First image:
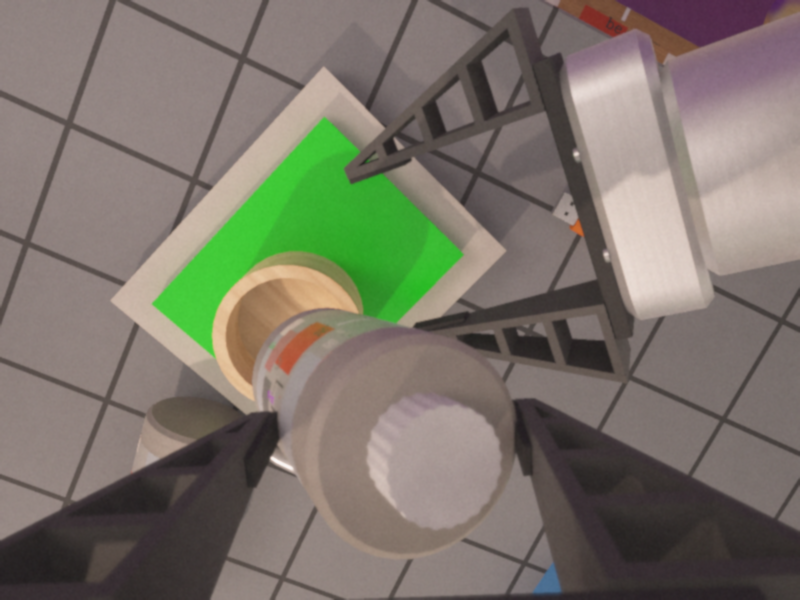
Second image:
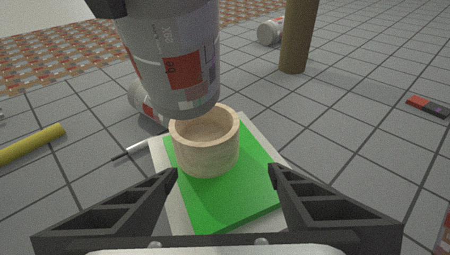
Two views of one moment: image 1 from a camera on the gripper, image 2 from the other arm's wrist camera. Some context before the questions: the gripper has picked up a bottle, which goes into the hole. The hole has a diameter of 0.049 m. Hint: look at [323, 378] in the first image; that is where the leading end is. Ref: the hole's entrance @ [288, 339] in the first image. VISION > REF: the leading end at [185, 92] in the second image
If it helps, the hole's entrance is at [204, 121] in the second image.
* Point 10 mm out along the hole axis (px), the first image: [285, 346]
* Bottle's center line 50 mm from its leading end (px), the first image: [368, 410]
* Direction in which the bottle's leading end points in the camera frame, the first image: [-0.35, -0.05, 0.94]
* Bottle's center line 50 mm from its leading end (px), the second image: [170, 26]
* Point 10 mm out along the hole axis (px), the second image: [203, 111]
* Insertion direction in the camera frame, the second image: [0.03, 0.76, 0.65]
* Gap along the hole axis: 37.1 mm
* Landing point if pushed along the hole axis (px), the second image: [192, 132]
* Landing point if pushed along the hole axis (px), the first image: [329, 346]
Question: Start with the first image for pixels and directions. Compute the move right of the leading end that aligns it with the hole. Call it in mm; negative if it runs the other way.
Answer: -16.0
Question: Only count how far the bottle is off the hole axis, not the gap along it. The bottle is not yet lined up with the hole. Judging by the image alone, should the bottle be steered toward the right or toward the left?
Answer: Toward the left
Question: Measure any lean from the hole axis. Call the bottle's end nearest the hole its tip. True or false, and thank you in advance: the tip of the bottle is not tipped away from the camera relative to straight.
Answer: False
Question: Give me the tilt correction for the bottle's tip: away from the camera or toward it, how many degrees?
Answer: Toward the camera, 14°
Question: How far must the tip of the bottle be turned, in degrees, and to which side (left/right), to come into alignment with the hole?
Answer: 14 degrees, right
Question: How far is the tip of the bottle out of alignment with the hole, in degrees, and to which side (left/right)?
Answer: 14 degrees, left
